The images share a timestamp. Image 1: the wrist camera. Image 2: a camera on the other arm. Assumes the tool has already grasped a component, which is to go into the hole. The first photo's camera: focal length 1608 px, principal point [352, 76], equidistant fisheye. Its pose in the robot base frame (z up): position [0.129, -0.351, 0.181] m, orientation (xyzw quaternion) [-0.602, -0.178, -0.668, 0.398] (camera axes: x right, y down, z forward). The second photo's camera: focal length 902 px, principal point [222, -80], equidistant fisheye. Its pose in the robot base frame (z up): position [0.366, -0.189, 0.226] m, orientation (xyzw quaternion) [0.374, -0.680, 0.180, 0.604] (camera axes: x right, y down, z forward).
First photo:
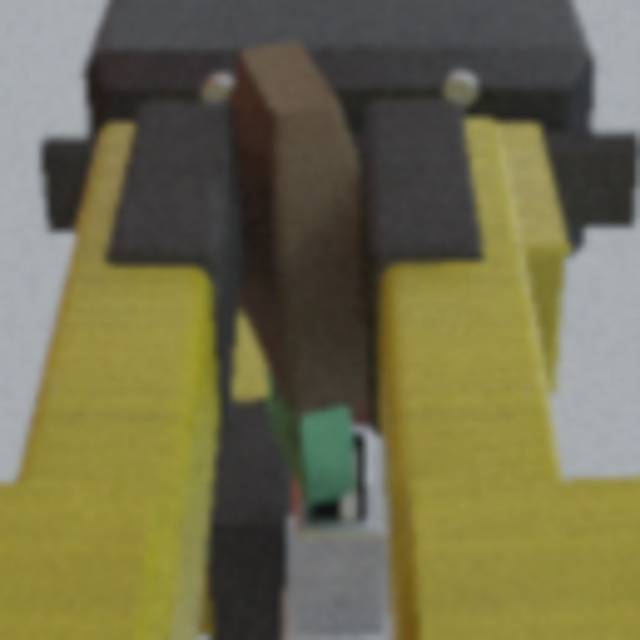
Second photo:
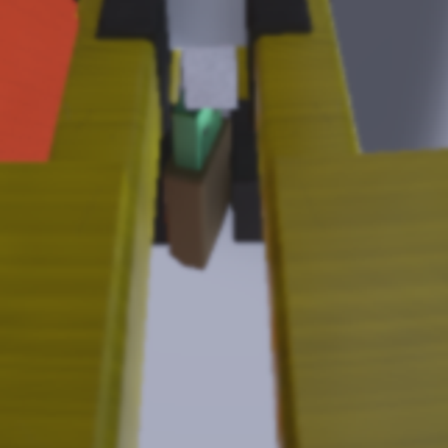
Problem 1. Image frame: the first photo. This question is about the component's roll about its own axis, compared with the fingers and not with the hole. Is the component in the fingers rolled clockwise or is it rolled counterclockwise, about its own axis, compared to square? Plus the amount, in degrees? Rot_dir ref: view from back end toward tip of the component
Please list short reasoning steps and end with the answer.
Across its tip, its midline runs from [287, 463] to [335, 452]
Square in the fingers, that would run from [286, 458] to [336, 457]
So it's rolled about 17° counterclockwise
=> 17° counterclockwise

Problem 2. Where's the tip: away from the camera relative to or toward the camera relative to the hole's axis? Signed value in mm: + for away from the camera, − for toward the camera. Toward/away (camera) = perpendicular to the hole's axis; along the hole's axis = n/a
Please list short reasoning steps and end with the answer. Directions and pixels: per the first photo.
Tip at [311, 458], hole at [339, 477]
Gap along the axis ≈ 1.5 mm
Pushed straight in, it lands at [311, 470]
Its miss has a component of 7.4 px away from the camera
Scale that way ≈ 7.16 px/mm
Offset = 7.4 / 7.16 = 1.0 mm
=> +1.0

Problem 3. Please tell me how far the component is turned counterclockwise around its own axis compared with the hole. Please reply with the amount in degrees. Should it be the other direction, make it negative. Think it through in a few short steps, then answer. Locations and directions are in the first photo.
Across its tip, its midline runs from [287, 463] to [335, 452]
Matched to the hole, that would run from [286, 458] to [336, 457]
So it's rolled about 17° counterclockwise
=> +17

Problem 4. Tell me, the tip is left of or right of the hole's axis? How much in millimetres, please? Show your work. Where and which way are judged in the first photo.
Tip at [311, 458], hole at [339, 477]
Gap along the axis ≈ 1.5 mm
Pushed straight in, it lands at [311, 470]
Its miss has a component of 27.7 px left
Scale that way ≈ 11.06 px/mm
Offset = 27.7 / 11.06 = 2.5 mm
=> 2.5 mm left

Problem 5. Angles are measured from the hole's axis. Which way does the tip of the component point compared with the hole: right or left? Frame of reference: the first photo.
Right

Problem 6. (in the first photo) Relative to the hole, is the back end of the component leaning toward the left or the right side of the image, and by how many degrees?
Toward the left side, 2 degrees
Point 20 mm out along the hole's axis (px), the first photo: [336, 295]
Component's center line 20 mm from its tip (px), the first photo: [299, 278]
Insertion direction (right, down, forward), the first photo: [0.01, 0.89, 0.45]
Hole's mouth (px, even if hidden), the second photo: [211, 79]
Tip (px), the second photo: [196, 90]
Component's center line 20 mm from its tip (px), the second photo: [199, 177]
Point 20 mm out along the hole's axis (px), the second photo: [216, 168]
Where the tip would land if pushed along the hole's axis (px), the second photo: [195, 83]
